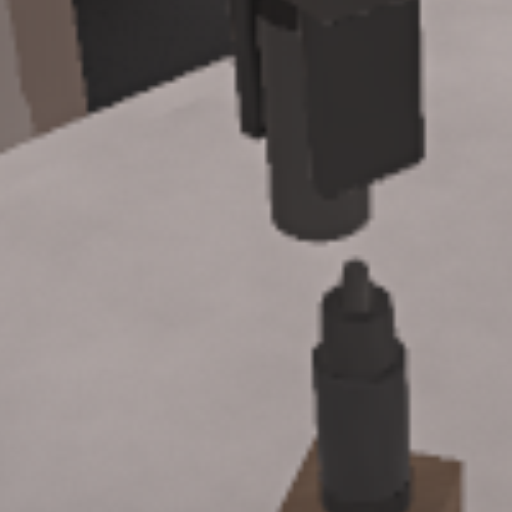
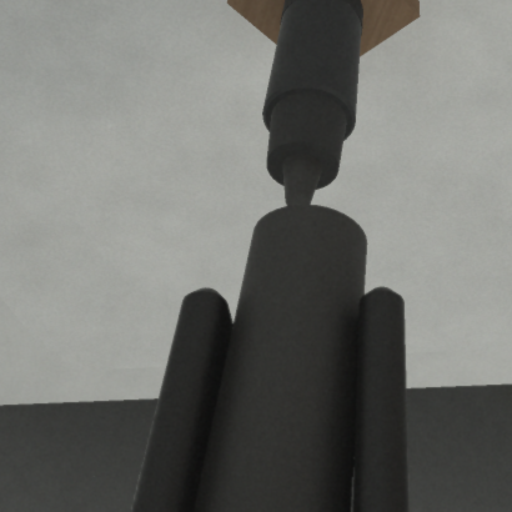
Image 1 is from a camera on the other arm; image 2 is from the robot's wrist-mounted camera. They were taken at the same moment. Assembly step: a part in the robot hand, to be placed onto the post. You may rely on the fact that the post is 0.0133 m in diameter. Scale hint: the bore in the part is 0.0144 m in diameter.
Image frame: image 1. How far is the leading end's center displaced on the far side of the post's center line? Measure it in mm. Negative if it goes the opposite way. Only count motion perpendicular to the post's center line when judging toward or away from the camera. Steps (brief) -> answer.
Image 1: leading end at (321, 214), post at (354, 266)
Image 2: leading end at (310, 239), post at (297, 201)
Let g be the gap along the axis, d the offset away from image 1's camera, and s the offset to the right in image 1
s ≈ -5.0 mm
In image 1 it looks 8.7 mm out along the axis: 0.82 g + 0.58 d + 0.01 s = 8.7
In image 2 it looks 2.5 mm across the axis (right is positive): 0.93 d - 0.36 s = 2.5
Solving: g = 10.1 mm, d = 0.8 mm
=> +0.8

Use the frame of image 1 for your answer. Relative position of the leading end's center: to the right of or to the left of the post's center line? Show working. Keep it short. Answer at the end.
Leading end at (321, 214), post at (354, 266)
Gap along the axis ≈ 10.2 mm
Pushed straight on, it lands at (324, 265)
Its miss has a component of 30.1 px left
Scale that way ≈ 6.04 px/mm
Offset = 30.1 / 6.04 = 5.0 mm
=> Left

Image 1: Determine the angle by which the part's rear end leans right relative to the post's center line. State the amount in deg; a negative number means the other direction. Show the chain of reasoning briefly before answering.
Leading end at (321, 214)
10 mm back along its center line: (319, 162)
If it were straight, that would be at (318, 162)
The difference has a component of 0.8 px right
At about 6.3 px/mm, that's 0.8 / 6.3 = 0.1 mm
Its rear end leans asin(0.1 / 10) = 1° that way, so its leading end points left
=> +1
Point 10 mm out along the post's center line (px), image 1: (352, 216)
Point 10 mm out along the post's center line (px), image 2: (290, 255)
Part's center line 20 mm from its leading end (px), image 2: (291, 375)
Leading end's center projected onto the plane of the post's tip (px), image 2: (316, 185)

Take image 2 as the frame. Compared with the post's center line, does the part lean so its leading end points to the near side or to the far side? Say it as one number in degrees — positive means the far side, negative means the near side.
0

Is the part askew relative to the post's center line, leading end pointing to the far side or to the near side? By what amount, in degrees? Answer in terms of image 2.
0°
